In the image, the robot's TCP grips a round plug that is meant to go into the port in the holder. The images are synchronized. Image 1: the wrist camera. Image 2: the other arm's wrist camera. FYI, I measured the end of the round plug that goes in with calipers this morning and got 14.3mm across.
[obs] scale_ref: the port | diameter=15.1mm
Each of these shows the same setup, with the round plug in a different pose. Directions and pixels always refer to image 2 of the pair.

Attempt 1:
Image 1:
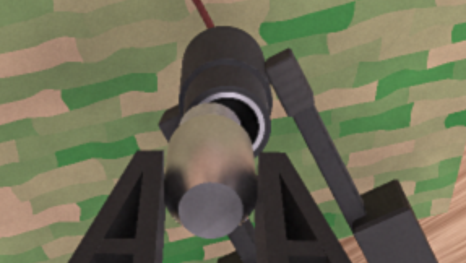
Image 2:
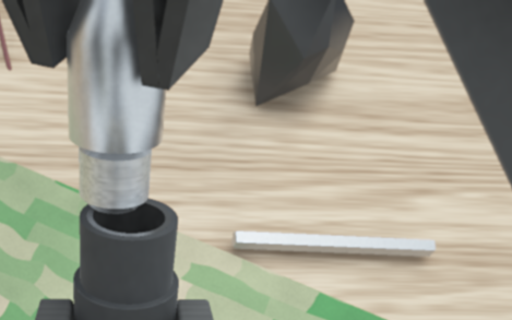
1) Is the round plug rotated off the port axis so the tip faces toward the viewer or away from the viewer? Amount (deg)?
0.0°
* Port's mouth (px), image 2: [128, 216]

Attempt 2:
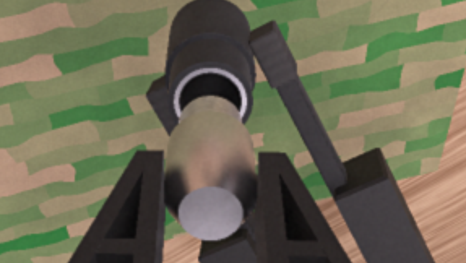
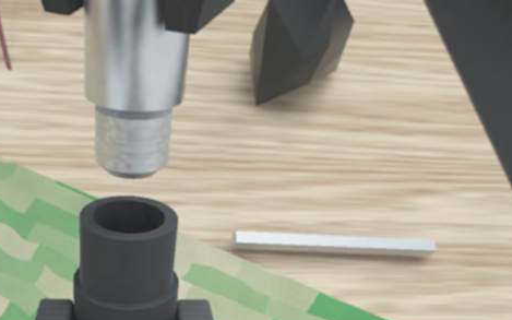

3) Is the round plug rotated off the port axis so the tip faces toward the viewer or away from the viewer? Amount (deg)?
0.0°
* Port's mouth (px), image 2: [128, 216]
